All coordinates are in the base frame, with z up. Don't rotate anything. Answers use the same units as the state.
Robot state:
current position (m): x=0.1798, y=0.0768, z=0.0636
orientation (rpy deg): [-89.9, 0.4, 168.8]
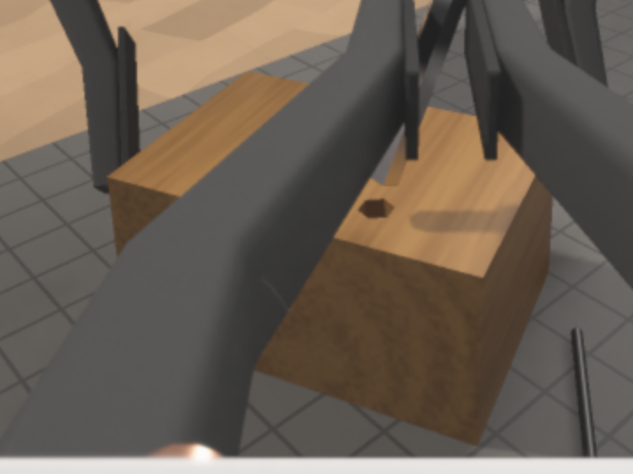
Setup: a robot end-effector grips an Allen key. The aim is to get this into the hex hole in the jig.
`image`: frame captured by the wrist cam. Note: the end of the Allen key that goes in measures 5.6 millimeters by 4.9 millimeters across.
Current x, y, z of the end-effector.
x=0.1798, y=0.0768, z=0.0636
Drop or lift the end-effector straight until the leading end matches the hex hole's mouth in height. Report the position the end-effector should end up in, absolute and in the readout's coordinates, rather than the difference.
x=0.1798, y=0.0768, z=0.0564
